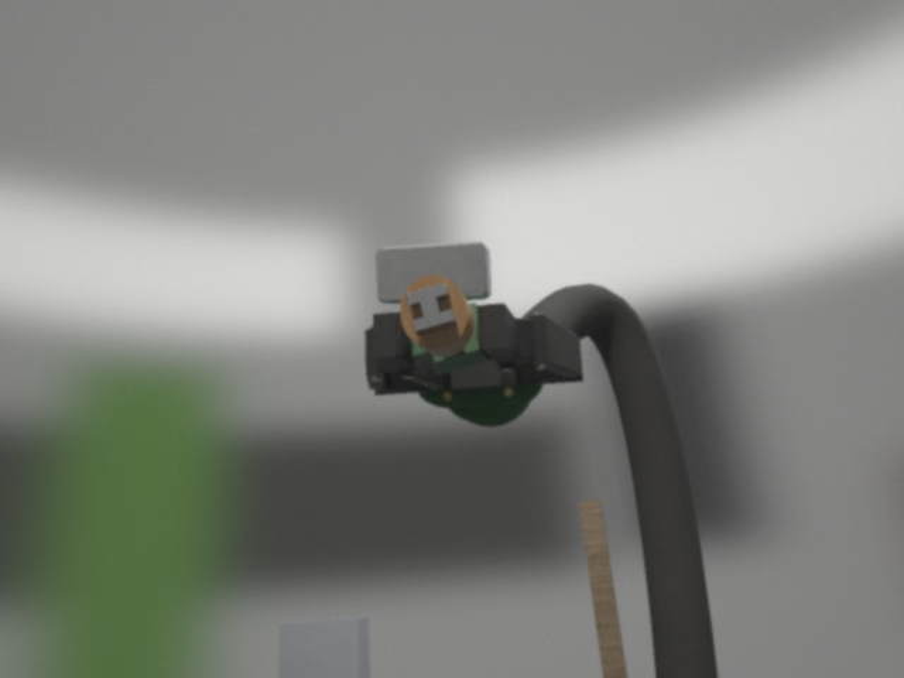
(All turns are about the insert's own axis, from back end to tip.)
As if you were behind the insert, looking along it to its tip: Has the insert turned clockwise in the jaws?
yes

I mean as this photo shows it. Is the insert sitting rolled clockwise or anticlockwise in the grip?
anticlockwise
